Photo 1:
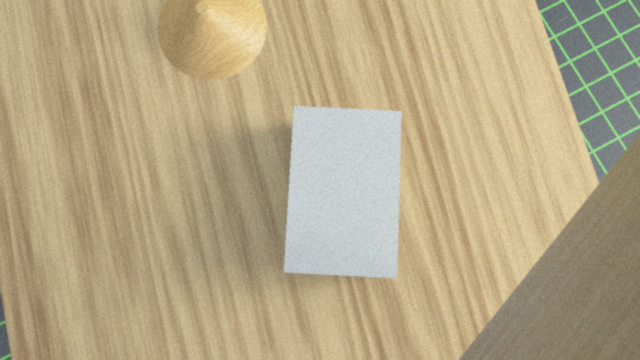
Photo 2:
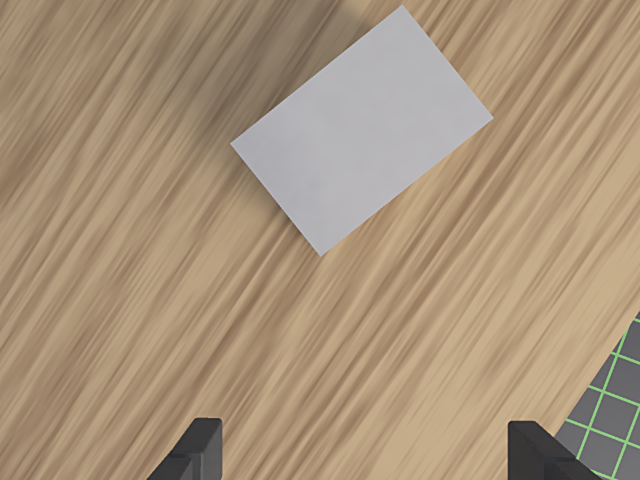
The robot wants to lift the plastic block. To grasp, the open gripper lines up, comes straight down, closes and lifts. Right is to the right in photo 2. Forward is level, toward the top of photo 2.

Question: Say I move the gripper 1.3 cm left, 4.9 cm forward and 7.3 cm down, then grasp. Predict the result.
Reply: It slips out as the fingers close.

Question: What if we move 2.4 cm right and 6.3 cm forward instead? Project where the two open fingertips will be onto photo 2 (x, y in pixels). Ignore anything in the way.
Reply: [314, 209] and [601, 209]

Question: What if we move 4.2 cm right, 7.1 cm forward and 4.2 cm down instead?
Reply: [367, 191] and [579, 192]

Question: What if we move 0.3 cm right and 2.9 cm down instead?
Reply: [252, 406] and [480, 408]

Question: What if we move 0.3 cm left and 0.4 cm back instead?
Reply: [211, 462] and [494, 465]
